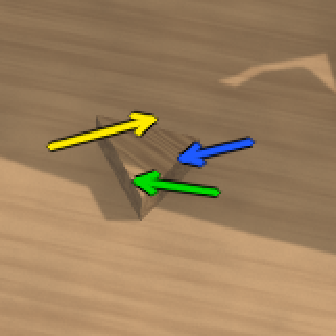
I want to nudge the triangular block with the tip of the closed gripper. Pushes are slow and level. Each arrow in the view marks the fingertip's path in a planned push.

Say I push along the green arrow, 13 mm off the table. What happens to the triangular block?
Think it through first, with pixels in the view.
The push goes from (215, 192) to (137, 181).
In the view, it goes mostly left.
The center of mass is at (145, 161).
The push's line passes below the center of mass.
Pushing left, below the center of mass, turns it clockwise.
Answer: It slides, and turns clockwise by about 25° (seen from above).
